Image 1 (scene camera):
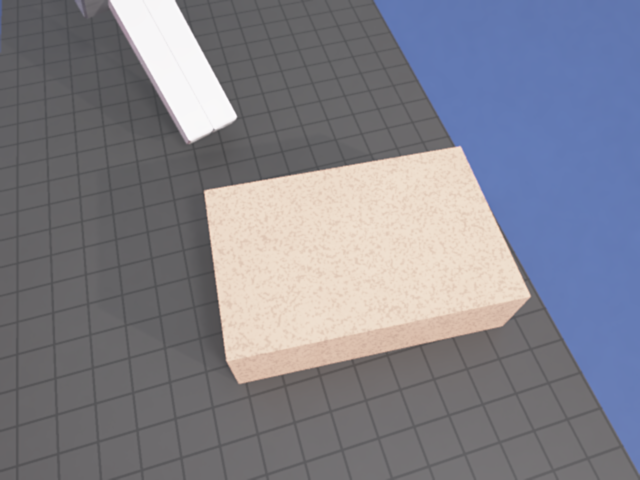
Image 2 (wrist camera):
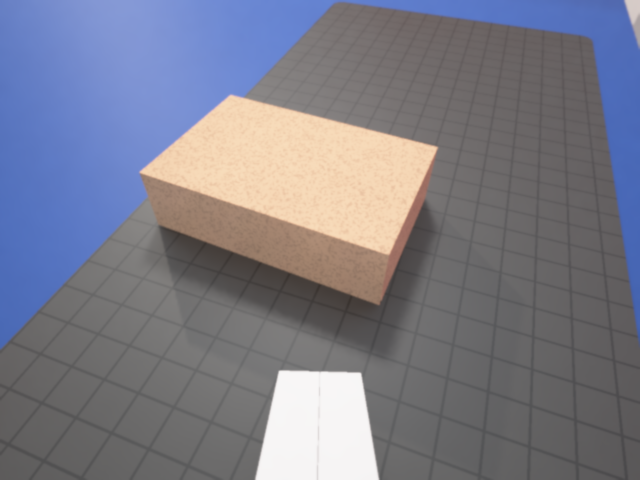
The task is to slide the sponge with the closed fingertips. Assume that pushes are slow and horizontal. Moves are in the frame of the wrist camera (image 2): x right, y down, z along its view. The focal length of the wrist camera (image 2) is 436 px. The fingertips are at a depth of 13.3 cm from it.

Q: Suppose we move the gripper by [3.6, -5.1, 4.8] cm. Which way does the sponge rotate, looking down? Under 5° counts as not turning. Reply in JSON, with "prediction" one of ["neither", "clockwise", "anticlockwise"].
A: {"prediction": "anticlockwise"}
